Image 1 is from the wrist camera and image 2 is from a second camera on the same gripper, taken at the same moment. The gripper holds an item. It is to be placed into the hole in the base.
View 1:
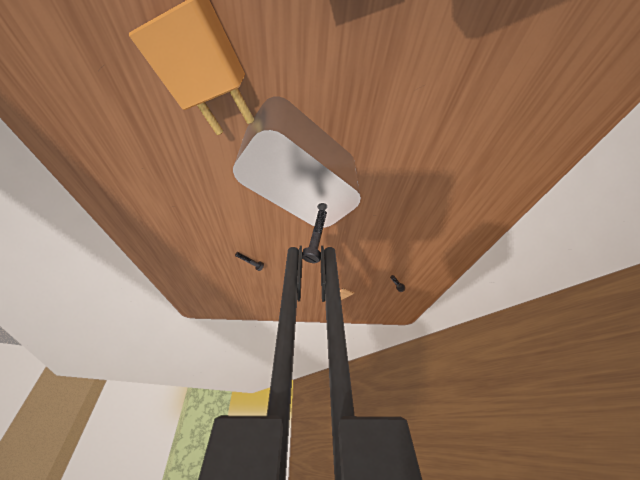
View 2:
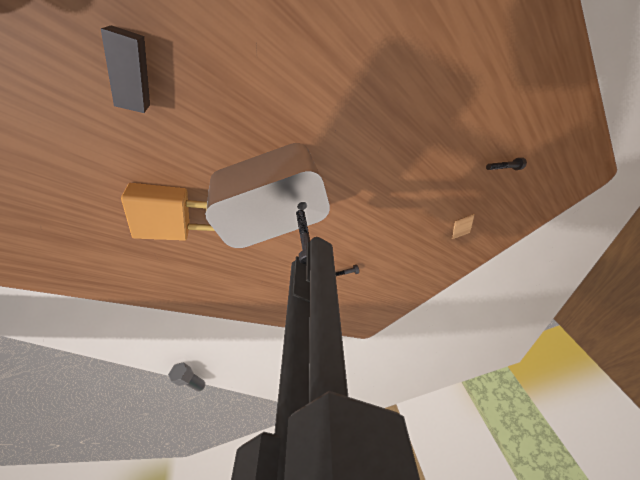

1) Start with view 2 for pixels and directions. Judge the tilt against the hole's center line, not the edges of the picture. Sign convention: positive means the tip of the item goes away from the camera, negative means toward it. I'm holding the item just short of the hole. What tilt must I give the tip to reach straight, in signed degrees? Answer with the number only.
13
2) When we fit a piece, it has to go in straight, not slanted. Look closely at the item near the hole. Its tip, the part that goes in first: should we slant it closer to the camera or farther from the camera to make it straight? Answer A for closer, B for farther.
B
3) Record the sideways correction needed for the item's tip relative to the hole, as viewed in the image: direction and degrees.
Left, 5°
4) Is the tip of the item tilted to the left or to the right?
The tip is tilted to the right.
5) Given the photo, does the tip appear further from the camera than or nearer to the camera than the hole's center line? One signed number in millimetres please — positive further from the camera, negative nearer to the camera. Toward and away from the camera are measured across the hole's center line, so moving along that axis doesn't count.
-2.1
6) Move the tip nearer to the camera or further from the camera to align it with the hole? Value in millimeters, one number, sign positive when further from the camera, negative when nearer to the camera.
2.1
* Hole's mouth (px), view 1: [322, 206]
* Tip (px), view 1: [322, 212]
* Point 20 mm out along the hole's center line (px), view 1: [322, 233]
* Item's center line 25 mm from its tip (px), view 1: [312, 250]
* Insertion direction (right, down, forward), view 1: [0.01, -0.78, 0.62]
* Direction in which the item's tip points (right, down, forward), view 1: [0.22, -0.82, 0.52]
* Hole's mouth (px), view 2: [302, 206]
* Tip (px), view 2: [300, 212]
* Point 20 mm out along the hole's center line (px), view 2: [309, 229]
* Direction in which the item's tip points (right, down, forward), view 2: [-0.17, -0.84, 0.51]
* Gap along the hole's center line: 7.2 mm
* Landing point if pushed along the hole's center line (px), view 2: [297, 204]
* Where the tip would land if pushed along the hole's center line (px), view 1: [322, 202]
